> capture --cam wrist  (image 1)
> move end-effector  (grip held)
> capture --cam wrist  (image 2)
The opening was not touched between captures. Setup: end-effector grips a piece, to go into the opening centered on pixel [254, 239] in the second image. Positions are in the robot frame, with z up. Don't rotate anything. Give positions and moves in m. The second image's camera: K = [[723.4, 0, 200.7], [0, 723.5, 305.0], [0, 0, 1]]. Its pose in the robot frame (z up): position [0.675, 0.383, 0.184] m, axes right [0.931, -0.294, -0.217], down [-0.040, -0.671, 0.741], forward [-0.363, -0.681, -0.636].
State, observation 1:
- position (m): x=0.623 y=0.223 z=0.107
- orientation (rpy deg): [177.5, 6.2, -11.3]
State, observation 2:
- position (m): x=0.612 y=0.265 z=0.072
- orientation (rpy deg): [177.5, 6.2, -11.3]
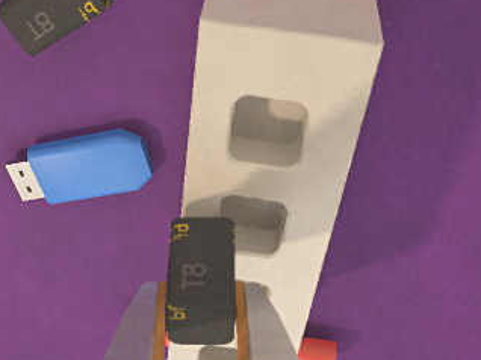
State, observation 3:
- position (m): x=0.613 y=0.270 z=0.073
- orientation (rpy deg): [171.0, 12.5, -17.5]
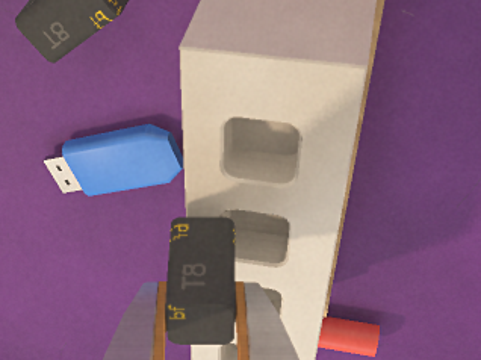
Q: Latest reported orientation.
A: [171.0, 12.5, -17.5]
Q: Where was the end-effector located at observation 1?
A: x=0.623 y=0.223 z=0.107
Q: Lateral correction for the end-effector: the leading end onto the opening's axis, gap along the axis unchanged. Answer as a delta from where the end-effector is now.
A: x=0.012 y=-0.003 z=0.000
